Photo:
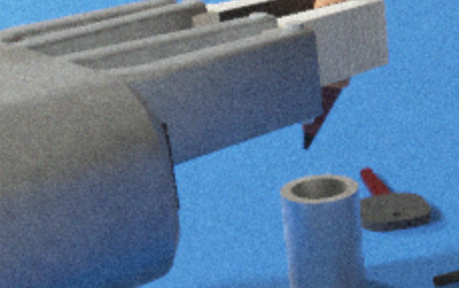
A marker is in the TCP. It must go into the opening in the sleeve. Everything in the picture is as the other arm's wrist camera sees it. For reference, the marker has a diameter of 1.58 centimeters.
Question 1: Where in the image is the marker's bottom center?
[305, 149]
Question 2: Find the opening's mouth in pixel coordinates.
[319, 188]
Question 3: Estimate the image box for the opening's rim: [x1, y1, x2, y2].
[290, 178, 347, 199]
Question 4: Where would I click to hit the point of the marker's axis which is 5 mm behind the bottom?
[309, 134]
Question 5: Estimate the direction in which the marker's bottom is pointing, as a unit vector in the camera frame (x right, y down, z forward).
[-0.30, 0.89, 0.34]
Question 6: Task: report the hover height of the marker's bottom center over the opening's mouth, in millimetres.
10.7
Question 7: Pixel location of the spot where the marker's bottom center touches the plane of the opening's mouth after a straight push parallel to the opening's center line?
[308, 180]
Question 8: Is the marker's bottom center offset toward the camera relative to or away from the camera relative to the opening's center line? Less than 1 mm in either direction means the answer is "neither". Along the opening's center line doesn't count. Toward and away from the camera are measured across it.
away
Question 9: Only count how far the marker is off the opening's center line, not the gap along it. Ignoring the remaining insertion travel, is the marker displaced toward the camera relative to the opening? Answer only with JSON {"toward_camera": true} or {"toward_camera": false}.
{"toward_camera": false}
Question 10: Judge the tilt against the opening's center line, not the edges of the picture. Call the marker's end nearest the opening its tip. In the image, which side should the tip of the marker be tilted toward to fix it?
Right
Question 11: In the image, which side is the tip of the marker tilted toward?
Left
